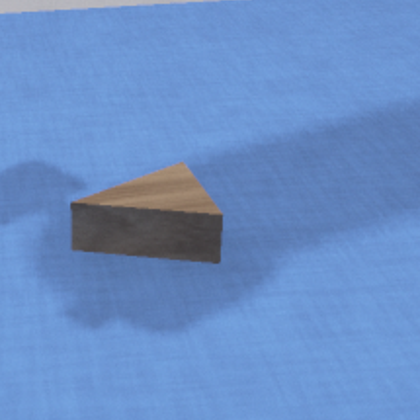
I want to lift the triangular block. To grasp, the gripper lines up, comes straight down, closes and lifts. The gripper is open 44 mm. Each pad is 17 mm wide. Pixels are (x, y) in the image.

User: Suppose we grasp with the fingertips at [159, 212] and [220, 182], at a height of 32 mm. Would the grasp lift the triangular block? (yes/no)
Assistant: no
